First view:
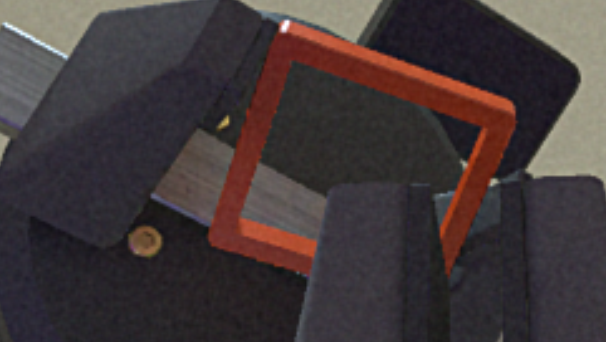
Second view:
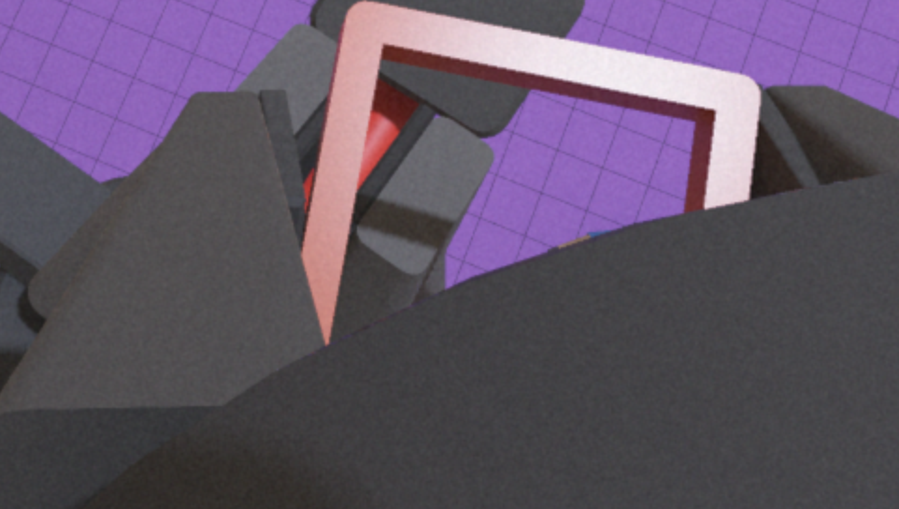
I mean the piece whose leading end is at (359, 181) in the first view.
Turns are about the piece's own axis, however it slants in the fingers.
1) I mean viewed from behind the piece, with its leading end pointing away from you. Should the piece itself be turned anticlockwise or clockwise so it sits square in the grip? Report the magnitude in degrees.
13 deg anticlockwise

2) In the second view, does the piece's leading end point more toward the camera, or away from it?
away
